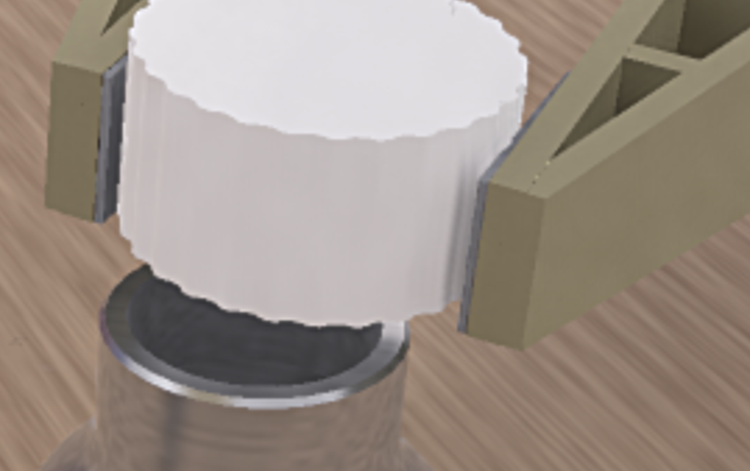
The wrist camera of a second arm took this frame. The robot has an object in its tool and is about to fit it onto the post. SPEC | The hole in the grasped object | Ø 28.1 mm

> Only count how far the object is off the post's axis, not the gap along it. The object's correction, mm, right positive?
-4 mm
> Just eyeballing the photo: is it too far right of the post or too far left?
It's too far right.
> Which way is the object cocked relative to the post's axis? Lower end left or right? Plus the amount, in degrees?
Left, 2 degrees
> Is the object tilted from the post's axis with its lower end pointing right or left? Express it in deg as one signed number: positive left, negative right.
2
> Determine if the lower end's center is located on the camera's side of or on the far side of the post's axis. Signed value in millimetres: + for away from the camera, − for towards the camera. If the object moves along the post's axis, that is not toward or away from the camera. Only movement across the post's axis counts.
1
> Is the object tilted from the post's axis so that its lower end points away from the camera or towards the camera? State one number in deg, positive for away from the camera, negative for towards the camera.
1
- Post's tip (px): [254, 317]
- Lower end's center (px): [309, 224]
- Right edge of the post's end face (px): [404, 328]
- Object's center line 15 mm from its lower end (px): [326, 64]
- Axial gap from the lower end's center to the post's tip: 9 mm
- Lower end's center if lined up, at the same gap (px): [260, 224]
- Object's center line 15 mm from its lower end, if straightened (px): [321, 63]
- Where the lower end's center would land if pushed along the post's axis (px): [302, 317]
